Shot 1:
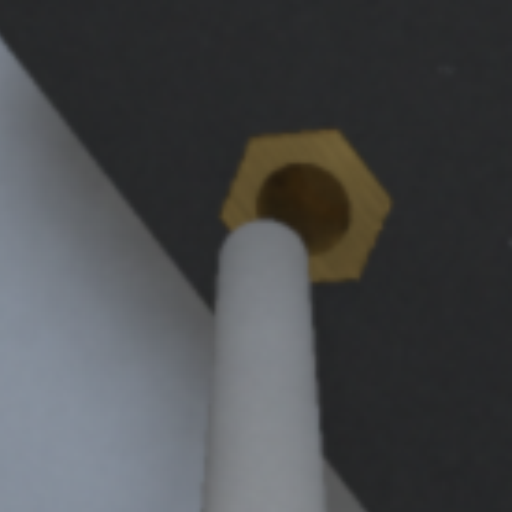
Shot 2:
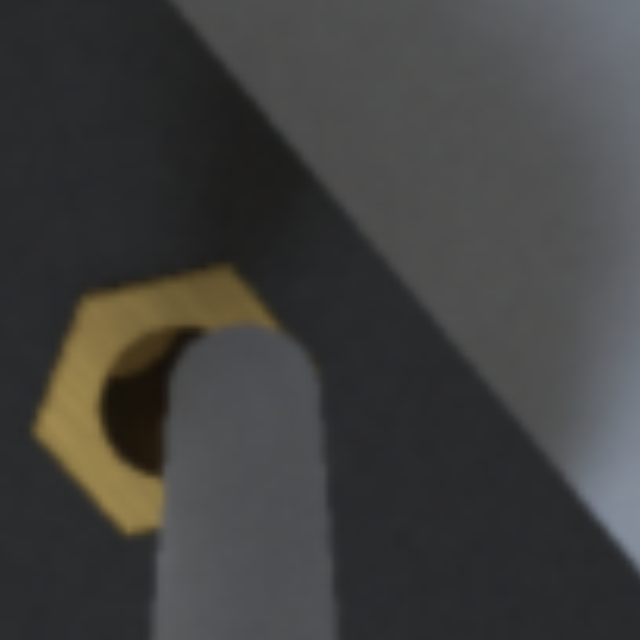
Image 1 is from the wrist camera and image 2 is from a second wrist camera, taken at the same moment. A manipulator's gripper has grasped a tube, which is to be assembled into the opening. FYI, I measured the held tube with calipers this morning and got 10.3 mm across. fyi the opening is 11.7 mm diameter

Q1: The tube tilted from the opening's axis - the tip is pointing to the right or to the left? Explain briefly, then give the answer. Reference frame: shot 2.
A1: Tip at (244, 395)
30 mm back along its center line: (244, 546)
If it were straight, that would be at (359, 545)
The difference has a component of 112.2 px to the left
At about 16.16 px/mm, that's 112.2 / 16.16 = 6.9 mm
Its tail end leans asin(6.9 / 30) = 13° that way, so its tip points to the right
=> right

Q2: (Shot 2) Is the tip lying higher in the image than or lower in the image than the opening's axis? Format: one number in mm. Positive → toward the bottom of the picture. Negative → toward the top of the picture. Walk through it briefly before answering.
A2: Tip at (244, 395), opening at (178, 403)
Gap along the axis ≈ 10.5 mm
Pushed straight in, it lands at (210, 351)
Its miss has a component of 49.6 px toward the top of the picture
Scale that way ≈ 13.34 px/mm
Offset = 49.6 / 13.34 = 3.7 mm
=> -3.7

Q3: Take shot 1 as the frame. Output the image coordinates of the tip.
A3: (263, 263)

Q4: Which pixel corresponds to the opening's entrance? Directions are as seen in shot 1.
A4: (303, 210)

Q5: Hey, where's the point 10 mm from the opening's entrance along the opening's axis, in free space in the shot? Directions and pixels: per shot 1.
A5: (284, 232)

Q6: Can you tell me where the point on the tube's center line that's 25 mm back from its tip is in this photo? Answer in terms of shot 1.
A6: (263, 334)

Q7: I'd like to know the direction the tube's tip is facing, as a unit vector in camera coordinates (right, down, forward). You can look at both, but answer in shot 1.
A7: [0.00, -0.33, 0.95]

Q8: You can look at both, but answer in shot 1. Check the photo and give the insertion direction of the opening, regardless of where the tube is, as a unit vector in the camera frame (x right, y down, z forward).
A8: [0.23, -0.31, 0.92]

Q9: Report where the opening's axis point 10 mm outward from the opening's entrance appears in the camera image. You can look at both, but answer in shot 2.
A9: (209, 447)

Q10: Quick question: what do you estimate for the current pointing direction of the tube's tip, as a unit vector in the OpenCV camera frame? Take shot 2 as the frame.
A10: [0.00, -0.33, 0.95]

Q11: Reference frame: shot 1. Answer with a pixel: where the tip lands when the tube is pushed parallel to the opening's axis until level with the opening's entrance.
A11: (283, 238)

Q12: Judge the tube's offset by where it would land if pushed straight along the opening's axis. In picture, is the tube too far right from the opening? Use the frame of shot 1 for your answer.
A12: No

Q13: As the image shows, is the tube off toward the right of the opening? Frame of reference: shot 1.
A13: No

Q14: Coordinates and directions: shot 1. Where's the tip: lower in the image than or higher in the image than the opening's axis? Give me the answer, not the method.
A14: lower
